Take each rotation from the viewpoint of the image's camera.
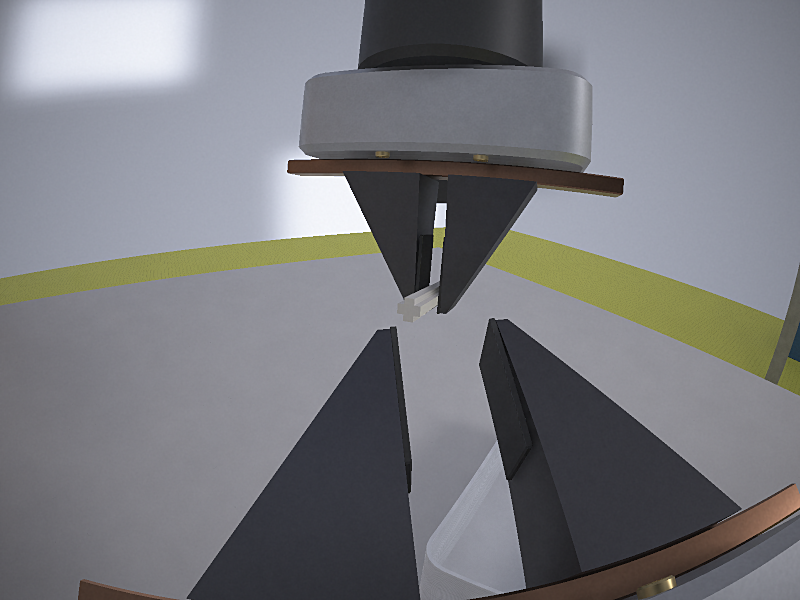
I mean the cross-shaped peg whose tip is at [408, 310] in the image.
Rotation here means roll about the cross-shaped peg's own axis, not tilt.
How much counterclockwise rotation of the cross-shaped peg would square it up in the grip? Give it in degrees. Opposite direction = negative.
0

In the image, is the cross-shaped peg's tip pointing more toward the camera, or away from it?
toward

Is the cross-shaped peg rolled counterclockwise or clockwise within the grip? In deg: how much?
0°
